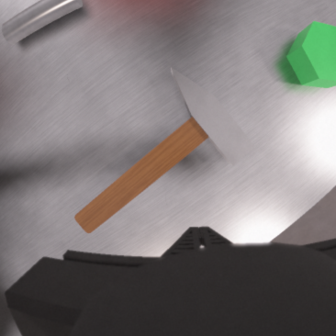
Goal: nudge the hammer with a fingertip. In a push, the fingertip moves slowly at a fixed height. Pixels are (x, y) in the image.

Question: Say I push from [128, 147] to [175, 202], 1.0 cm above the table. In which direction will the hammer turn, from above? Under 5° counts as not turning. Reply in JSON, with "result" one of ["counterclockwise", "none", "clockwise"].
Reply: {"result": "counterclockwise"}
